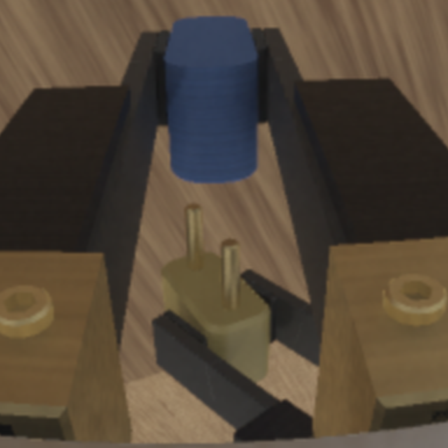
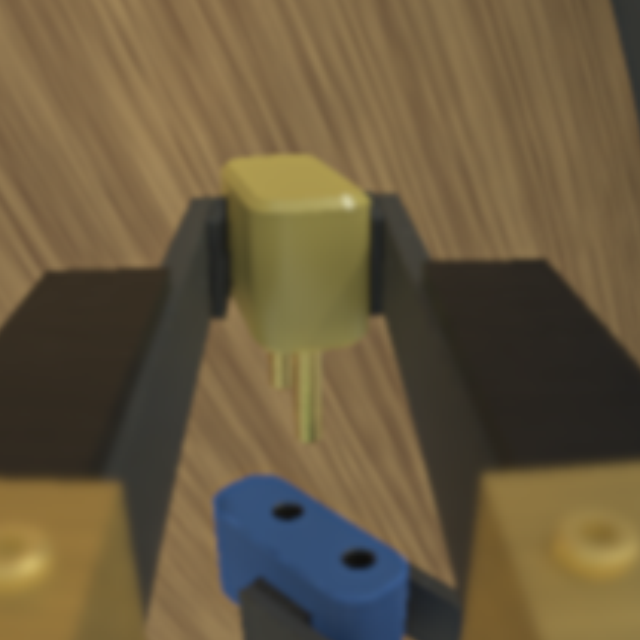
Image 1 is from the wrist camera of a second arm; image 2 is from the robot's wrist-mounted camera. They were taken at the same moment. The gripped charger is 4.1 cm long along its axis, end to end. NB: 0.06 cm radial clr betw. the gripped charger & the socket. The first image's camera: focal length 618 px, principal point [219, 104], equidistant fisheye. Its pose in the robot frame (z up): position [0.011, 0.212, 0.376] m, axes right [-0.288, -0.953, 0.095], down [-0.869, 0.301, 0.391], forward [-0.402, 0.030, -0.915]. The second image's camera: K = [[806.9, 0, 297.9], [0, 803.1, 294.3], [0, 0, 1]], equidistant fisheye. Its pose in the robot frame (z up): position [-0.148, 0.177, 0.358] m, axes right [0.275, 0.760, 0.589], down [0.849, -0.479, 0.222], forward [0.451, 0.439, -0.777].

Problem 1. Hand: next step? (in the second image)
Roll the gripped charger 26.3 deg counterclockwise, as seen from its back end. Move the gripped charger 4 mm right and 5 mm towards the camera. Then push it straight in.
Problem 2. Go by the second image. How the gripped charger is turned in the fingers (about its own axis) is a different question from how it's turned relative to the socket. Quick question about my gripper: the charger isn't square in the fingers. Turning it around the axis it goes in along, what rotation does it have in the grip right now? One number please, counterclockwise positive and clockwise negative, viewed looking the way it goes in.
13.6°
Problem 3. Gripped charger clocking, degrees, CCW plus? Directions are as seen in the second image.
+13.6°
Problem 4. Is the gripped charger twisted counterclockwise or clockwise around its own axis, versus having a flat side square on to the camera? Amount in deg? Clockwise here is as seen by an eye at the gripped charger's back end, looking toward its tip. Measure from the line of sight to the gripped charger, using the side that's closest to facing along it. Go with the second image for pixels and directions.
13.2 deg counterclockwise
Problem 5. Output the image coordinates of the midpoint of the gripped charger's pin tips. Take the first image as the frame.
[210, 223]
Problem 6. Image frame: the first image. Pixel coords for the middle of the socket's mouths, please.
[207, 145]
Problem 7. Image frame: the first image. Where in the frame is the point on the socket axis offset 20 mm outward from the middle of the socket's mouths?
[210, 227]
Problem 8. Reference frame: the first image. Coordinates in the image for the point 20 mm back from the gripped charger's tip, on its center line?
[213, 291]
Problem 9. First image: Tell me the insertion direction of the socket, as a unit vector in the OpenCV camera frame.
[-0.02, -0.94, -0.34]
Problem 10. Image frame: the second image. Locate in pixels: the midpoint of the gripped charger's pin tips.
[294, 410]
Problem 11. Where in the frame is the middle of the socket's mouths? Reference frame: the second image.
[321, 534]
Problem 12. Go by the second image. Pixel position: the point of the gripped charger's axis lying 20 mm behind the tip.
[291, 301]
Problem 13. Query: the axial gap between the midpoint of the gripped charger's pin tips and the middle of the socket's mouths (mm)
23
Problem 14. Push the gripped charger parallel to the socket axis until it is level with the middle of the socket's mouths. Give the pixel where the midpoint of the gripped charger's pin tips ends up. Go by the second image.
[297, 518]
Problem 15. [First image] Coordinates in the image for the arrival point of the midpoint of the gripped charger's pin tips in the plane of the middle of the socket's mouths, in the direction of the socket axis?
[207, 133]
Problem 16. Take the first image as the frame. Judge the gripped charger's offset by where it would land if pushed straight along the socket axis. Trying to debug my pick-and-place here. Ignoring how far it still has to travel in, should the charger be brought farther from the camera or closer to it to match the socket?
Closer
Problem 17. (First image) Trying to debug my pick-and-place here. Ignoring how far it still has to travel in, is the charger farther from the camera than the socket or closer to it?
Farther
